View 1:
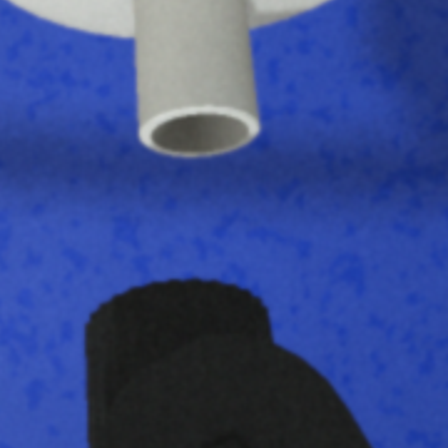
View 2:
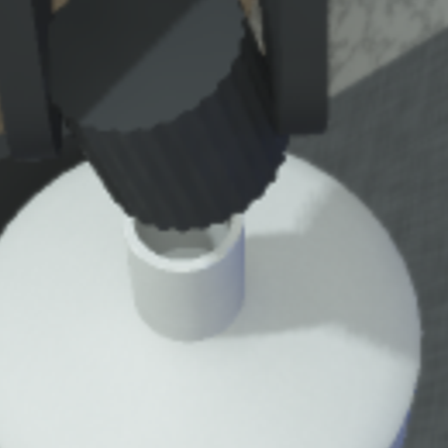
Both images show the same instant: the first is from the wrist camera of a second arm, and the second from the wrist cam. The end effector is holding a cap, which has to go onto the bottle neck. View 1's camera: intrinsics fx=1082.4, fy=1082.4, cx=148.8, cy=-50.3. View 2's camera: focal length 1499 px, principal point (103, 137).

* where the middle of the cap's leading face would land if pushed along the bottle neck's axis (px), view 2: (200, 245)
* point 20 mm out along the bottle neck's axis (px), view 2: (173, 110)
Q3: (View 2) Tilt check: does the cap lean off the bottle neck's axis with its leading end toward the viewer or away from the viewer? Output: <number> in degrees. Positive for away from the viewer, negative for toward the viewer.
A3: -1
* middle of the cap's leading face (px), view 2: (194, 146)
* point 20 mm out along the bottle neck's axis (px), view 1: (215, 329)
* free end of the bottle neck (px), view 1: (199, 134)
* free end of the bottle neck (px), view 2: (182, 216)
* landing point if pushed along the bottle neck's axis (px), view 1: (166, 141)
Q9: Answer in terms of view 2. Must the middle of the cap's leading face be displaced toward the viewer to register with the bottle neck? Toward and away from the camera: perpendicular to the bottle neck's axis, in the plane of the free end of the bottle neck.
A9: no
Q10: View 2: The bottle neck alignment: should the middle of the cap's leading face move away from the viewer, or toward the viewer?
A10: away
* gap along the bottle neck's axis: 19 mm
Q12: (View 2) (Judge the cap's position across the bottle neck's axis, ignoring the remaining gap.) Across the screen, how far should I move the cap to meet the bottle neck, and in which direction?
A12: 2 mm to the left
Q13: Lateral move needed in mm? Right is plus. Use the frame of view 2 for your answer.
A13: -2 mm
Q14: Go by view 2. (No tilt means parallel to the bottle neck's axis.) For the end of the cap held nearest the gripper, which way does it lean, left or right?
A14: left
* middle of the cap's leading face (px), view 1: (177, 326)
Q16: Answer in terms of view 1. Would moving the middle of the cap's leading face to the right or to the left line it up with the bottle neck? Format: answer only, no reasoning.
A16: right
